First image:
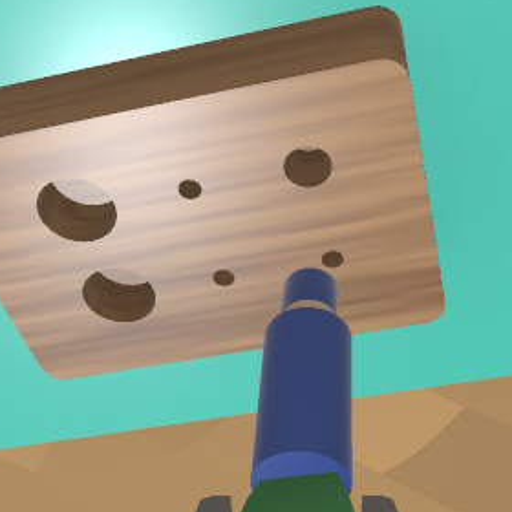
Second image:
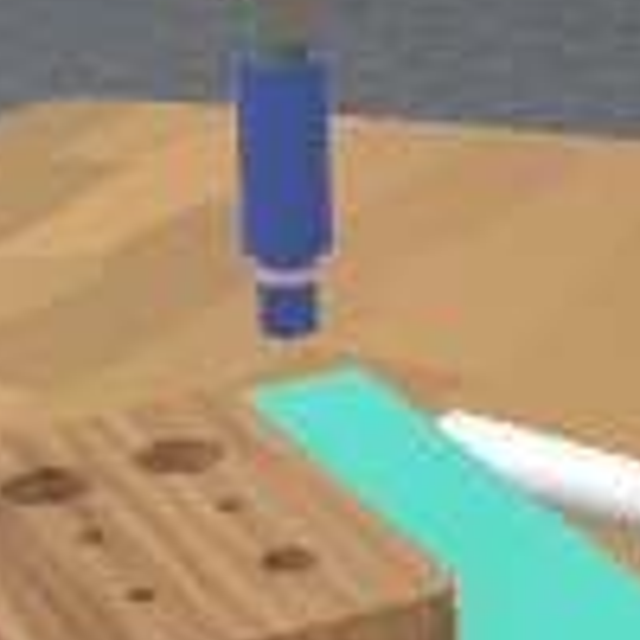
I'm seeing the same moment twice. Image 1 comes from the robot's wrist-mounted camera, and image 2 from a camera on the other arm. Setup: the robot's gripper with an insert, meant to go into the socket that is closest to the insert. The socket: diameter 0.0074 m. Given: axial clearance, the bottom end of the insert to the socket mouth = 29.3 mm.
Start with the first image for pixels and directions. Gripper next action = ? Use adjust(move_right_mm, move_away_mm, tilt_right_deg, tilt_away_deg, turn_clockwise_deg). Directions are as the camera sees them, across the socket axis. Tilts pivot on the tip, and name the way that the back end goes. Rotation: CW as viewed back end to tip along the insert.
adjust(-0.3, 1.8, 2, 3, 0)
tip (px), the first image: (310, 288)
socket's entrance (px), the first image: (307, 167)
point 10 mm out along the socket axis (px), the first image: (307, 207)
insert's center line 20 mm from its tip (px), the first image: (305, 401)
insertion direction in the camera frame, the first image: [0.01, -0.72, 0.70]
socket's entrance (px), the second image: (289, 560)
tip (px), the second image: (288, 329)
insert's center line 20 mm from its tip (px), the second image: (283, 160)
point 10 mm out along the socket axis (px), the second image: (284, 484)
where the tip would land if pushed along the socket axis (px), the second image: (305, 559)
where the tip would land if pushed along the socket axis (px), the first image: (310, 156)

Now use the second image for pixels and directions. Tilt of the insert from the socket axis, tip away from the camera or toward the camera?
toward

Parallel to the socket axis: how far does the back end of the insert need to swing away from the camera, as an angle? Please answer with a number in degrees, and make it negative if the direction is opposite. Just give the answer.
-2

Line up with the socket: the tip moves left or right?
left

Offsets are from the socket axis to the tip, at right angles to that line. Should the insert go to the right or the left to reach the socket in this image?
The left
